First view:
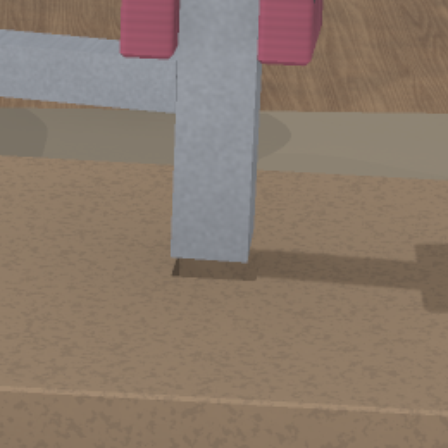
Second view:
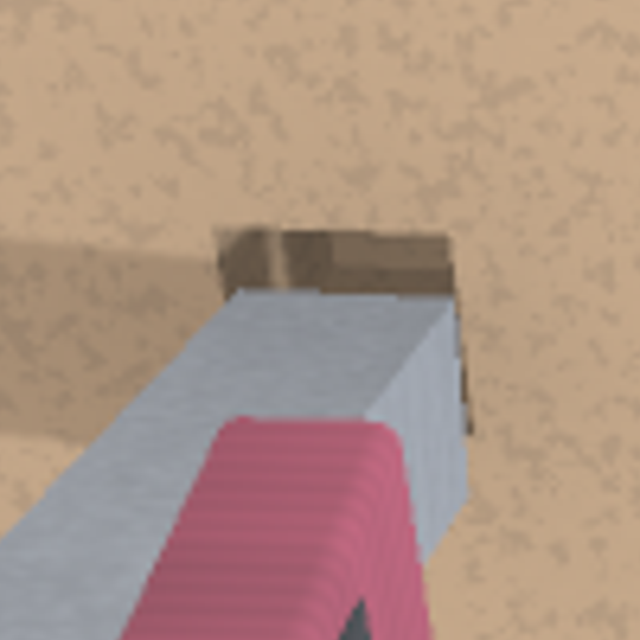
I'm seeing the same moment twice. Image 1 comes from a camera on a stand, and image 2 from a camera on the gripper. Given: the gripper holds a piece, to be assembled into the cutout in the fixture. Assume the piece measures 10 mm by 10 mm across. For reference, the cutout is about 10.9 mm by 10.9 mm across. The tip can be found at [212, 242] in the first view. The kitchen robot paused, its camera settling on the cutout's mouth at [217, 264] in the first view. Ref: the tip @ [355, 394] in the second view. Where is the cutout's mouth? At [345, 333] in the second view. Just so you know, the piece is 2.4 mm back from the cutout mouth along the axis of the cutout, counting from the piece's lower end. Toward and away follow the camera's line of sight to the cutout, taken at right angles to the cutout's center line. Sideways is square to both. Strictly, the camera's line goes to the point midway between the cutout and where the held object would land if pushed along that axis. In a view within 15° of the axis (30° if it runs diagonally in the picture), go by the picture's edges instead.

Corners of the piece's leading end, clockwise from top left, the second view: [239, 289], [454, 298], [469, 495], [259, 487]
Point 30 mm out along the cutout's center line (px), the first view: [225, 42]
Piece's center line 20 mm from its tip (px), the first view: [218, 103]
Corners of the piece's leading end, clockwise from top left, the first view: [178, 221], [253, 227], [247, 262], [170, 257]
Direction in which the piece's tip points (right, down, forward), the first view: [-0.07, 0.92, 0.38]
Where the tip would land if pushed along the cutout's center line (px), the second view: [368, 367]
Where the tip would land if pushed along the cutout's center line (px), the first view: [212, 259]

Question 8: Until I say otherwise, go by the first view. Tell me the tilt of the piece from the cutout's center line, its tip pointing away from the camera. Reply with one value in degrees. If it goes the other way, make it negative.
9

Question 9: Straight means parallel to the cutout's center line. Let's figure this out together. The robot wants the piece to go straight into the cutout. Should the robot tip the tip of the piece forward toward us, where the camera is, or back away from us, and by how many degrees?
Forward toward us, 9 degrees.

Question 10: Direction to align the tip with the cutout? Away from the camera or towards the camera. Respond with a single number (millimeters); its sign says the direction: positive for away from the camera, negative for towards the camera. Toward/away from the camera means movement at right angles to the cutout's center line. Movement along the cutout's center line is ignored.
-1.9

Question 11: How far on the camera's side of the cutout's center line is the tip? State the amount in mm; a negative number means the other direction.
-1.9

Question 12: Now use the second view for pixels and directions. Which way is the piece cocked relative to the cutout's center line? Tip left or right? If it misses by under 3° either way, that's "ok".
Right

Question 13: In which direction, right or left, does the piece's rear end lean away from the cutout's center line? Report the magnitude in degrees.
5° left
